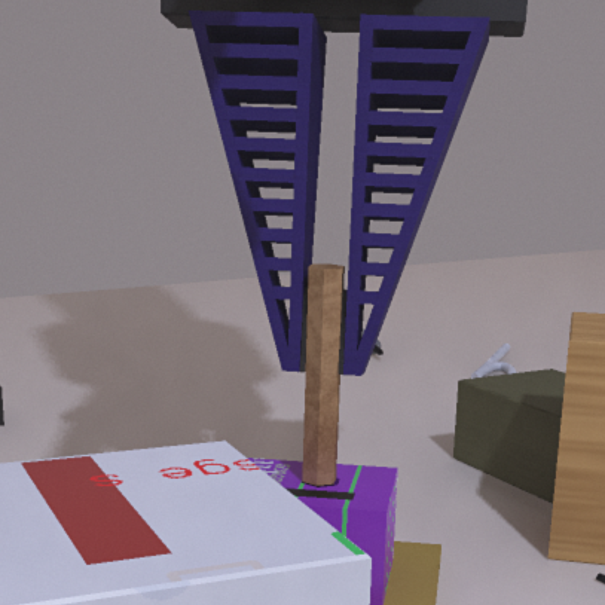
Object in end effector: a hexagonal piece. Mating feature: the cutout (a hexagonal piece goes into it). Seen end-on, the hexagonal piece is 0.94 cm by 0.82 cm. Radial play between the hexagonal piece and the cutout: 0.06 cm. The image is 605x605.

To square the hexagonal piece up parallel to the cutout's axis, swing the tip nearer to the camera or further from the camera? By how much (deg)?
0°
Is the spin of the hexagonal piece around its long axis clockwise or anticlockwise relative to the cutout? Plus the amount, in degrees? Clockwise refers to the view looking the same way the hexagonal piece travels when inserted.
0°
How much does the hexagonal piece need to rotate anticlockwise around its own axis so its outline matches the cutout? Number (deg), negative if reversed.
0
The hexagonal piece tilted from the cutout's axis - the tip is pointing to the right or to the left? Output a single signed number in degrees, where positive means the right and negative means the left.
0
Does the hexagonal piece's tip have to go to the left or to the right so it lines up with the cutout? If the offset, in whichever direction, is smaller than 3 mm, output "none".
none
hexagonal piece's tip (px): (319, 479)
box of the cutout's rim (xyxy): [301, 474, 339, 487]
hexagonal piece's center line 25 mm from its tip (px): (322, 385)
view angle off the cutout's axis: 71°
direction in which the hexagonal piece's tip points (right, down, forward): [-0.03, 0.94, 0.33]
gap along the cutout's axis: 0.2 mm
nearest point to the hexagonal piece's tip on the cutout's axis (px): (320, 480)
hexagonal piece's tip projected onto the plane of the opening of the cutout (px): (319, 480)
